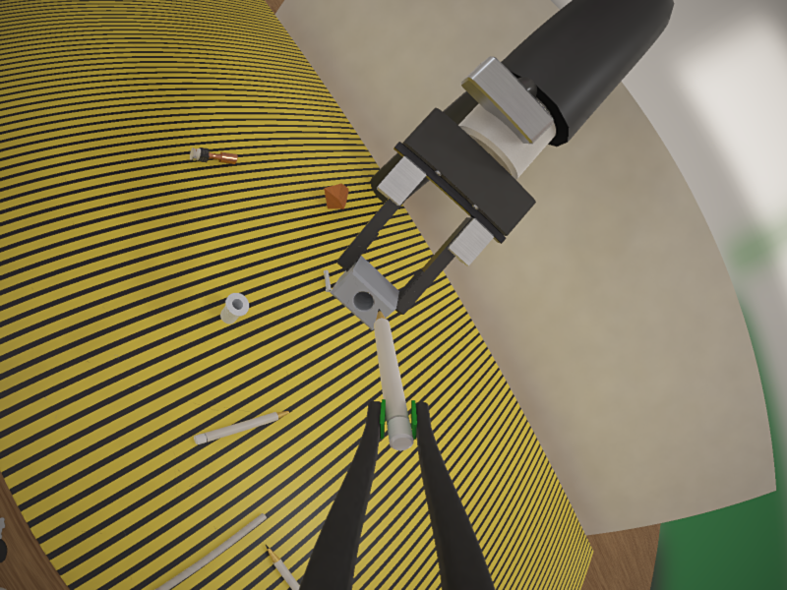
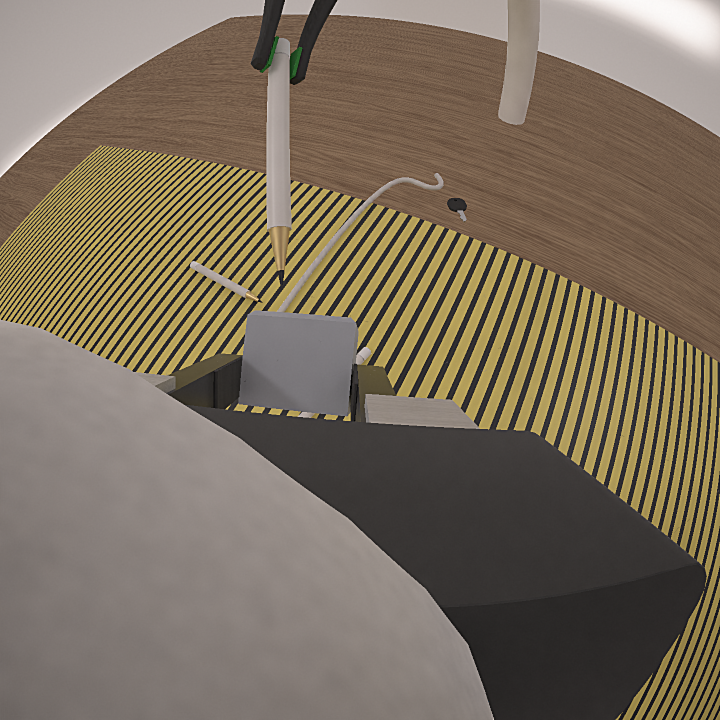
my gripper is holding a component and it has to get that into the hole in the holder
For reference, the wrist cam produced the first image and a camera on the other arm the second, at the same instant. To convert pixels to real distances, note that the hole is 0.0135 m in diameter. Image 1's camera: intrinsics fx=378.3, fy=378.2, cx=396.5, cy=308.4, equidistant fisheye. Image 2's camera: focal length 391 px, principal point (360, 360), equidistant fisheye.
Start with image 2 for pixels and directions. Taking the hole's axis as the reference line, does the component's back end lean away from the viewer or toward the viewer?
Toward
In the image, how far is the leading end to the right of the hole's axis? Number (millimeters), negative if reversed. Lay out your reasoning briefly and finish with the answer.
Leading end at (281, 284), hole at (305, 317)
Gap along the axis ≈ 10.3 mm
Pushed straight in, it lands at (278, 312)
Its miss has a component of 27.8 px to the left
Scale that way ≈ 2.72 px/mm
Offset = 27.8 / 2.72 = 10.2 mm
So: -10.2
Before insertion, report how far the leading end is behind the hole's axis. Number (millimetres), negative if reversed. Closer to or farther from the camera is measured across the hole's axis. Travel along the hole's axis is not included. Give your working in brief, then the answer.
Image 2: leading end at (281, 284), hole at (305, 317)
Image 1: leading end at (379, 309), hole at (363, 301)
Let g be the gap along the axis, d the offset away from image 2's camera, and s the offset to the right in image 2
s ≈ -10.3 mm
In image 2 it looks 11.0 mm out along the axis: 0.99 g - 0.15 d - 0.01 s = 11.0
In image 1 it looks 1.0 mm out along the axis: 0.42 g + 0.89 d - 0.16 s = 1.0
Solving: g = 10.2 mm, d = -5.5 mm
So: -5.5
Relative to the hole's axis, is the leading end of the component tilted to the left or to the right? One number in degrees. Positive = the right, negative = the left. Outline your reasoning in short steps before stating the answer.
Leading end at (281, 284)
50 mm back along its center line: (278, 160)
If it were straight, that would be at (300, 165)
The difference has a component of 22.0 px to the left
At about 2.53 px/mm, that's 22.0 / 2.53 = 8.7 mm
Its back end leans asin(8.7 / 50) = 10° that way, so its leading end points to the right
So: 10
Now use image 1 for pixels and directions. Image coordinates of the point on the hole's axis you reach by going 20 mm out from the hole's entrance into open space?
(358, 314)
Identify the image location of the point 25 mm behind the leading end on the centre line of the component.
(382, 328)
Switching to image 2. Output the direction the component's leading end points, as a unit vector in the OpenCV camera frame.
[0.07, 1.00, 0.05]
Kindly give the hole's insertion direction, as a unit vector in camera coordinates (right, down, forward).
[-0.09, 0.99, -0.06]
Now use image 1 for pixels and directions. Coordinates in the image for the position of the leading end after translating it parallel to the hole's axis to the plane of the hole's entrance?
(380, 303)
